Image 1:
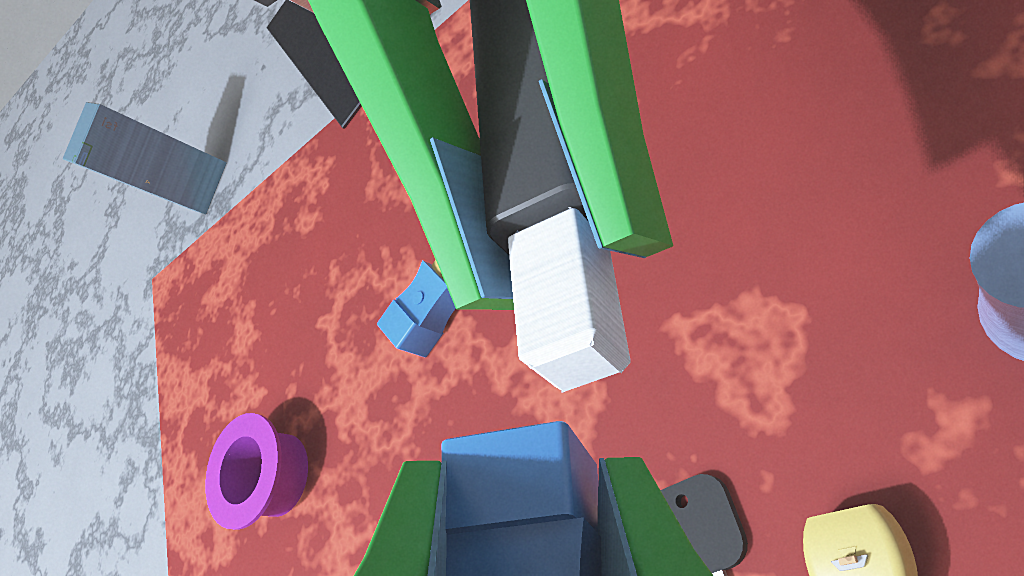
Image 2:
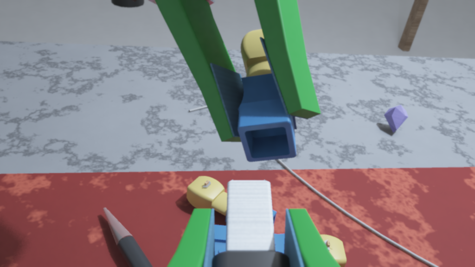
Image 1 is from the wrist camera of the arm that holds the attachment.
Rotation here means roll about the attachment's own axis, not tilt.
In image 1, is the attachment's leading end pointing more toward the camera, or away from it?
away

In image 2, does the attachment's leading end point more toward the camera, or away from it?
toward

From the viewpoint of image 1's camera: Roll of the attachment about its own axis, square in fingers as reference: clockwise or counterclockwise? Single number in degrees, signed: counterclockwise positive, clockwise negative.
20
